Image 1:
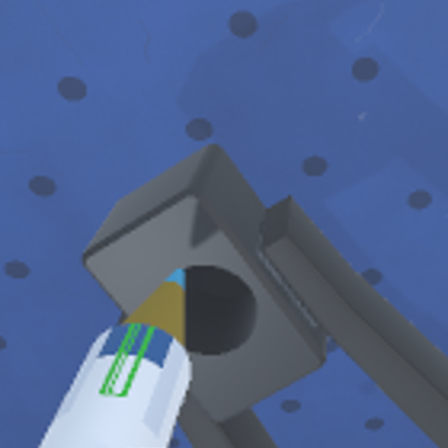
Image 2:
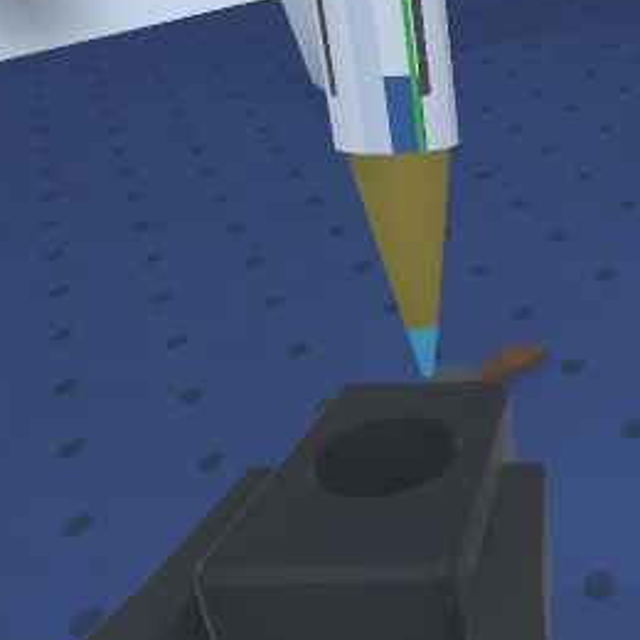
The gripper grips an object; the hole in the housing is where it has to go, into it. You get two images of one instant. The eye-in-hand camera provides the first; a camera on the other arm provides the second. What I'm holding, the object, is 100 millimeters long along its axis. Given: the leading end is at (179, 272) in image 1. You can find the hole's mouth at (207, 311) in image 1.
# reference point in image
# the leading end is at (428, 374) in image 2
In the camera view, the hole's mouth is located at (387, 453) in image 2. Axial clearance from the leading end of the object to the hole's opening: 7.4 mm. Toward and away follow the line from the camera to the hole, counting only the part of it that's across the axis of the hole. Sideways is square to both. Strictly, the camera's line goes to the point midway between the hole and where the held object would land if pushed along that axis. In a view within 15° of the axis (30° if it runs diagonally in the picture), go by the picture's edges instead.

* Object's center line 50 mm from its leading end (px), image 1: (127, 398)
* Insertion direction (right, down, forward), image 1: [-0.02, -0.42, 0.91]
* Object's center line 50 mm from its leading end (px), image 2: (389, 77)
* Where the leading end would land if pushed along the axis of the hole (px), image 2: (432, 411)
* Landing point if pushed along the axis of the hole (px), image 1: (185, 257)

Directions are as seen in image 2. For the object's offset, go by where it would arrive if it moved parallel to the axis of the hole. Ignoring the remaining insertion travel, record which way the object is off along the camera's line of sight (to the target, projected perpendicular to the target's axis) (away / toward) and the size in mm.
Away, 11.6 mm

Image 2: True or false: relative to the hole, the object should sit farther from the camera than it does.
False
